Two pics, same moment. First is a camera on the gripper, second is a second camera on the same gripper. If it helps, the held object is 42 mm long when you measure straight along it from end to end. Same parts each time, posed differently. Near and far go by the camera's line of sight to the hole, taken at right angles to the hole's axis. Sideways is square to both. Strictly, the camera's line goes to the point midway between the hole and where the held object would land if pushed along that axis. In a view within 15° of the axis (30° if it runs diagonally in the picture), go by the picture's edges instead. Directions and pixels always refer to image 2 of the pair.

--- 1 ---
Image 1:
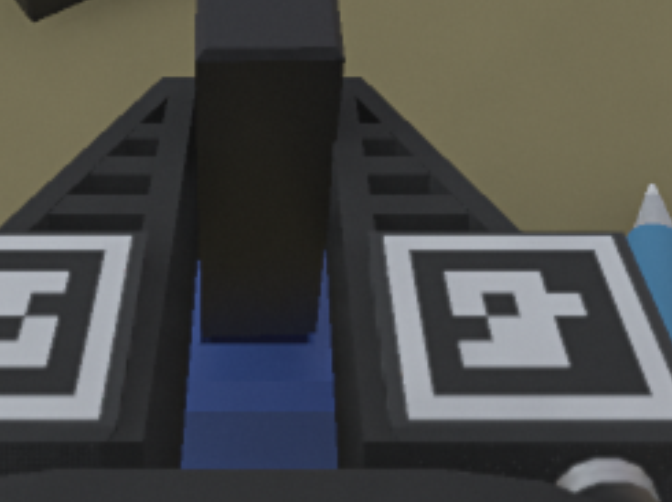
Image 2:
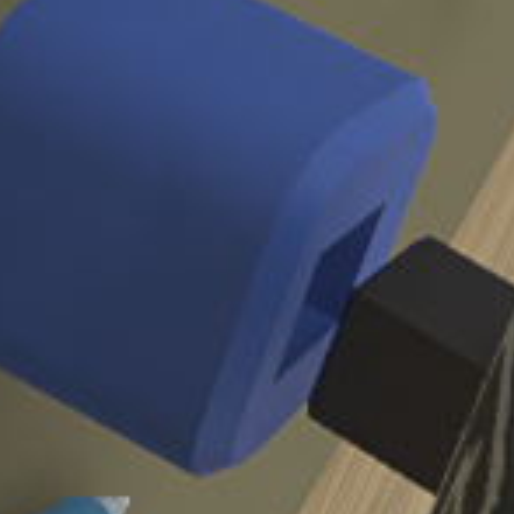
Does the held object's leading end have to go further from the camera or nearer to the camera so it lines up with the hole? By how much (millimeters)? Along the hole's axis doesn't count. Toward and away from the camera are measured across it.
Further, 1.2 mm
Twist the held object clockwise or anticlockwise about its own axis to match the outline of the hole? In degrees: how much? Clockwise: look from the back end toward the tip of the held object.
Clockwise, 3°
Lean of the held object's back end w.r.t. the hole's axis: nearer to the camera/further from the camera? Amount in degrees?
Nearer, 2°
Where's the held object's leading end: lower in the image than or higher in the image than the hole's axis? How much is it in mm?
Lower, 0.7 mm
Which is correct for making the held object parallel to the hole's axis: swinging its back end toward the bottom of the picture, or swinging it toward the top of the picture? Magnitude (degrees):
Up, 3°
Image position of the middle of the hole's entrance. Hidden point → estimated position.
(330, 290)

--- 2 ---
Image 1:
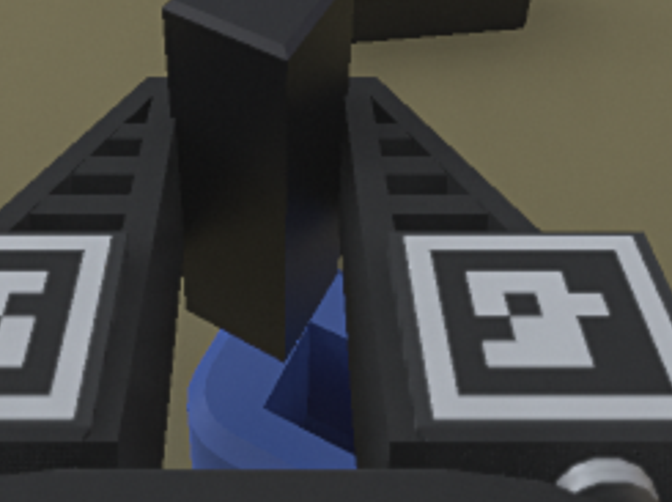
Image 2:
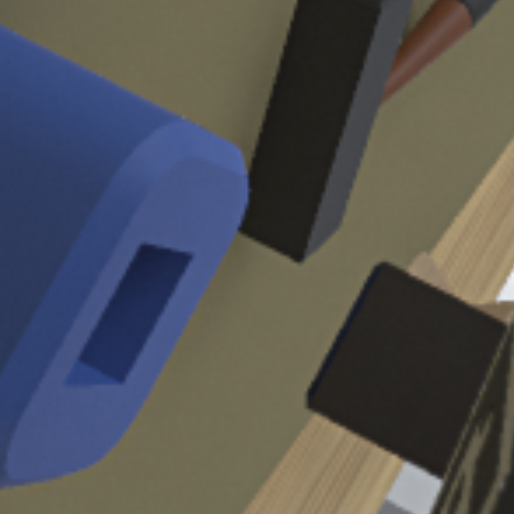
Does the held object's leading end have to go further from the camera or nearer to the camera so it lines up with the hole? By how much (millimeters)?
Further, 4.1 mm
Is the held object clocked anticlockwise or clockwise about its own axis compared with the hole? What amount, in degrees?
Clockwise, 2°
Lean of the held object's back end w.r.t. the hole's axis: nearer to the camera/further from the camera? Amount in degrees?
0°
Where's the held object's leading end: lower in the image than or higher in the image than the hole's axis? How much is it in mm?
Higher, 6.4 mm
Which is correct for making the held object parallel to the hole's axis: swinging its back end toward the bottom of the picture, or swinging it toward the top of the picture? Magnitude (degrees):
0°
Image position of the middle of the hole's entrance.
(132, 316)

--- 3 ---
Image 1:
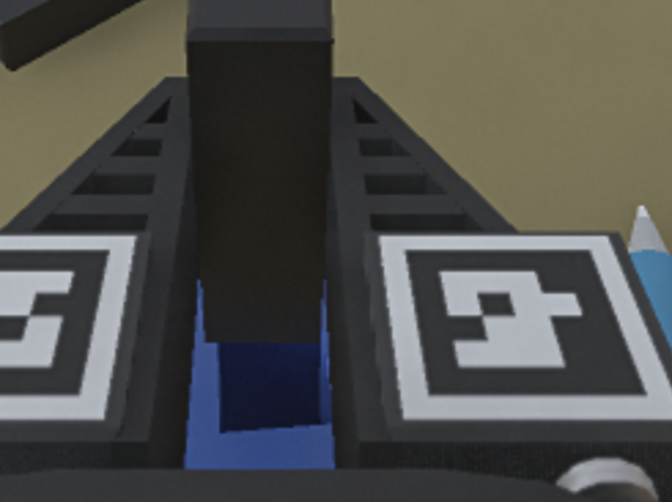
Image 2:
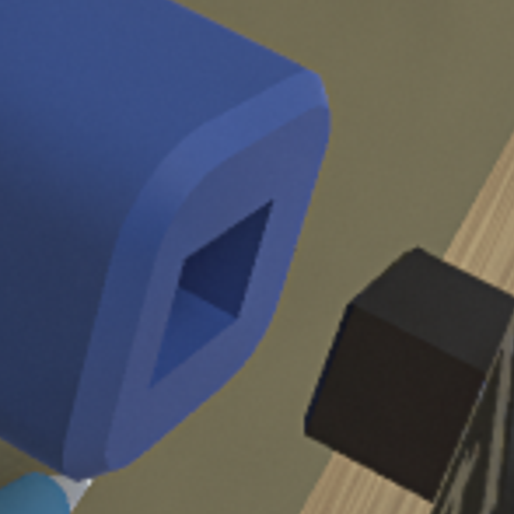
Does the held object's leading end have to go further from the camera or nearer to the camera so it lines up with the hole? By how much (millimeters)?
Nearer, 1.8 mm
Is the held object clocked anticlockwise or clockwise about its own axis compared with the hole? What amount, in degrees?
Clockwise, 4°
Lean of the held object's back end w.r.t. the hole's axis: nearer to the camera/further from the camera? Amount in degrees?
Further, 3°
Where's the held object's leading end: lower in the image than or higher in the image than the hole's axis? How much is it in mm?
Higher, 2.2 mm
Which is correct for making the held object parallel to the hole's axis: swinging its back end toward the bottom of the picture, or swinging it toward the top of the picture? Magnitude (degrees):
Down, 1°
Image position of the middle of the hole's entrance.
(213, 291)

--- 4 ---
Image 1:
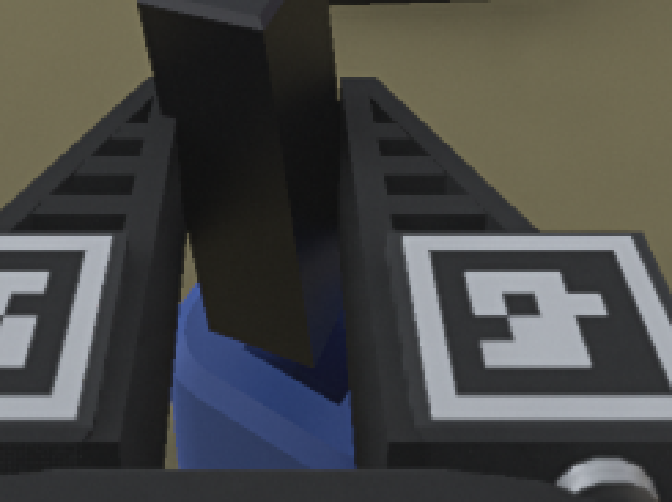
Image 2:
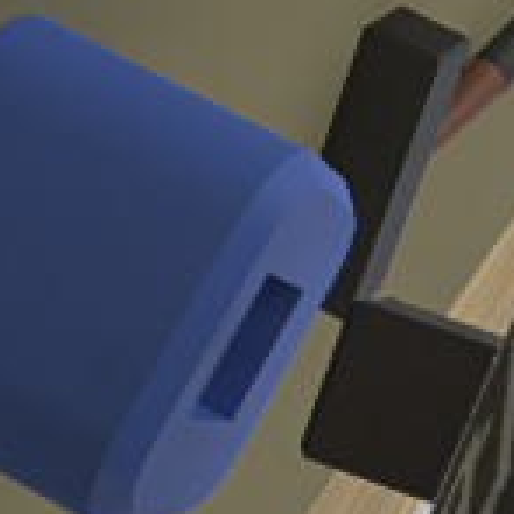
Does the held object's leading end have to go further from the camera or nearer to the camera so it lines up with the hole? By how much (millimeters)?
Further, 3.5 mm
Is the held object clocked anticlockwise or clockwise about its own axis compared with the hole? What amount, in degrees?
Anticlockwise, 7°
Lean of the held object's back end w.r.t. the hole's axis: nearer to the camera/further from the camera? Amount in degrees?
0°
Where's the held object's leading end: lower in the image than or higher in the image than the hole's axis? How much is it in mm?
Higher, 1.8 mm
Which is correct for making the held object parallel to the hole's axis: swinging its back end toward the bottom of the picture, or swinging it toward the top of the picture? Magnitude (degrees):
Down, 8°
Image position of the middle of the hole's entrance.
(249, 350)
